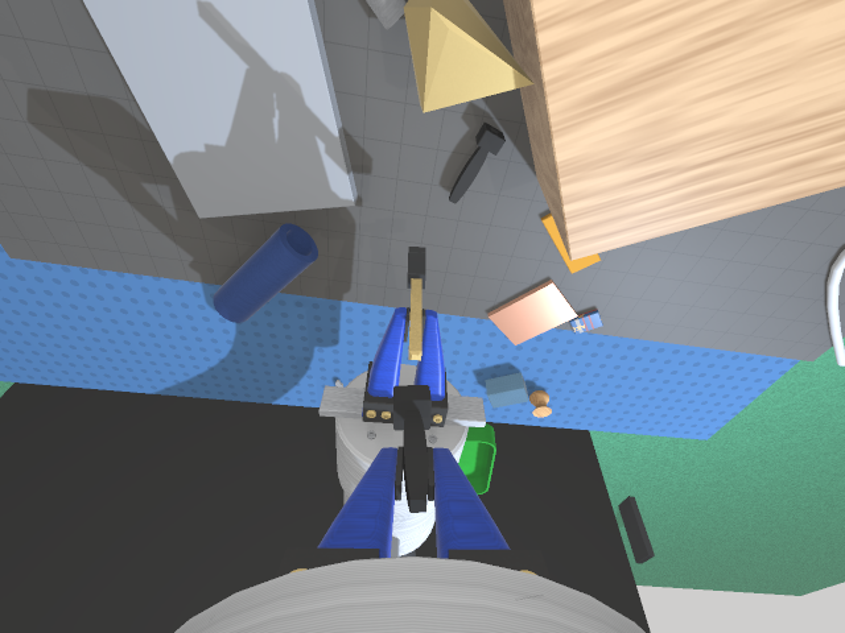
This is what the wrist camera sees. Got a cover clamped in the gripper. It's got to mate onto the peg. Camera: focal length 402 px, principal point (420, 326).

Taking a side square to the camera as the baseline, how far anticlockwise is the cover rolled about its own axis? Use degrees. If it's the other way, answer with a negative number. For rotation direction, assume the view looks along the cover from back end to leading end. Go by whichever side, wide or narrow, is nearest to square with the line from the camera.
-4
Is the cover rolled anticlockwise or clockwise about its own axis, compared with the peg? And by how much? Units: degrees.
1 degree anticlockwise
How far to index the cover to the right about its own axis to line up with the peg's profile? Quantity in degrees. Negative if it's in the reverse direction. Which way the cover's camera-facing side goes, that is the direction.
1
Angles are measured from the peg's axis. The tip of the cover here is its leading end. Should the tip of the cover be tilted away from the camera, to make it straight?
No
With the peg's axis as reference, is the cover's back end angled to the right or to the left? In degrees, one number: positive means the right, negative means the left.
3
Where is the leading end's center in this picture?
(411, 399)
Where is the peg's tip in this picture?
(415, 357)
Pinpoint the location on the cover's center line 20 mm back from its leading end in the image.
(413, 435)
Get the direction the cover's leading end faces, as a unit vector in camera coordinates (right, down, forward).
[-0.06, -0.43, 0.90]
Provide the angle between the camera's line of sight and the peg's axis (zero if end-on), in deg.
43
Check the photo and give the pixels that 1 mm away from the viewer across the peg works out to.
1.8
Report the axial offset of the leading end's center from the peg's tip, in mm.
23.9
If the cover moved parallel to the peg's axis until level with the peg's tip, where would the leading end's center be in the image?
(412, 356)
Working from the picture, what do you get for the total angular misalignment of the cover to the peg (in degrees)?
13
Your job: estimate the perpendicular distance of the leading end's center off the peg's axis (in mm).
1.3
